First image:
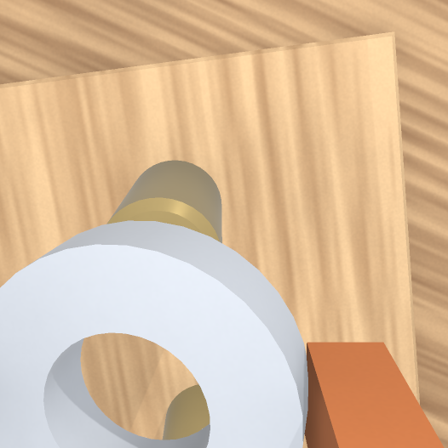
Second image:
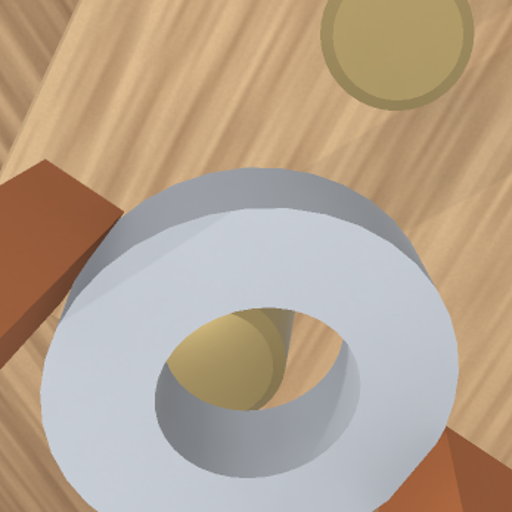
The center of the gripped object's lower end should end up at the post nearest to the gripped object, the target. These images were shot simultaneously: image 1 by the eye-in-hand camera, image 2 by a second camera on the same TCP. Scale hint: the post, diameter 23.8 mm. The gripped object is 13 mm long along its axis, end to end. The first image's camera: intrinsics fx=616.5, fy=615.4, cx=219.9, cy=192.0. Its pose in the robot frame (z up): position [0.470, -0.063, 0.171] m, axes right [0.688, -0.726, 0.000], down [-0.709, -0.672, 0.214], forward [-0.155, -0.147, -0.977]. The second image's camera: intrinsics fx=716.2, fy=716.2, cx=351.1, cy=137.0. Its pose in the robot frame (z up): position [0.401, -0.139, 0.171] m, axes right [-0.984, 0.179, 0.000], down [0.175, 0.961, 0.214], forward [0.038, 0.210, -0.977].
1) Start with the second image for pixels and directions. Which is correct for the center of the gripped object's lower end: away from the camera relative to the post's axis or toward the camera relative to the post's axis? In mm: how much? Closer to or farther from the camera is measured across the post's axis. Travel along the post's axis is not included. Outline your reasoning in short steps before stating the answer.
The second image: leading end at [255, 336], post at [214, 365]
The first image: leading end at [152, 370], post at [158, 262]
Let g be the gap along the axis, d the offset away from the second image's camera, and s the offset to the right in the second image
s ≈ 4.7 mm
In the second image it looks -5.6 mm out along the axis: 0.52 g + 0.85 d - 0.03 s = -5.6
In the first image it looks 18.0 mm out along the axis: 0.34 g - 0.77 d + 0.54 s = 18.0
Solving: g = 13.0 mm, d = -14.4 mm
So: toward, 14.4 mm

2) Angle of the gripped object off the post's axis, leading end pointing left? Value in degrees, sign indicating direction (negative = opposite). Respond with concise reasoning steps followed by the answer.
Leading end at [255, 336]
10 mm back along its center line: [258, 379]
If it were straight, that would be at [245, 372]
The difference has a component of 15.1 px right
At about 7.5 px/mm, that's 15.1 / 7.5 = 2.0 mm
Its rear end leans asin(2.0 / 10) = 12° that way, so its leading end points left
So: 12

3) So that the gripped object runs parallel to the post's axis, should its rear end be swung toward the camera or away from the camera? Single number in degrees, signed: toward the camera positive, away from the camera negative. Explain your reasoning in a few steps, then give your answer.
Leading end at [255, 336]
10 mm back along its center line: [258, 379]
If it were straight, that would be at [245, 372]
The difference has a component of 4.1 px away from the camera
At about 6.79 px/mm, that's 4.1 / 6.79 = 0.6 mm
Its rear end leans asin(0.6 / 10) = 3° that way, so its leading end points toward the camera
So: 3

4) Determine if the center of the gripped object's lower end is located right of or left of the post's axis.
right
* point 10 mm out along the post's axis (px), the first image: [152, 281]
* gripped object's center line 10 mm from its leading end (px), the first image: [132, 402]
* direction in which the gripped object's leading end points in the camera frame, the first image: [0.21, -0.21, 0.95]
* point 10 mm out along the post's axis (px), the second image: [202, 399]
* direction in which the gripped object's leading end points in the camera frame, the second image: [-0.17, -0.33, 0.93]
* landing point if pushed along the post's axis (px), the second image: [265, 297]
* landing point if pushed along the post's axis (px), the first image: [159, 337]

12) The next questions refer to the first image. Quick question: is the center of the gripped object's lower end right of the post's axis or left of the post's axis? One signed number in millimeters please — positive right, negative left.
3.7

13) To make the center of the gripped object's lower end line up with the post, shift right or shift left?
left
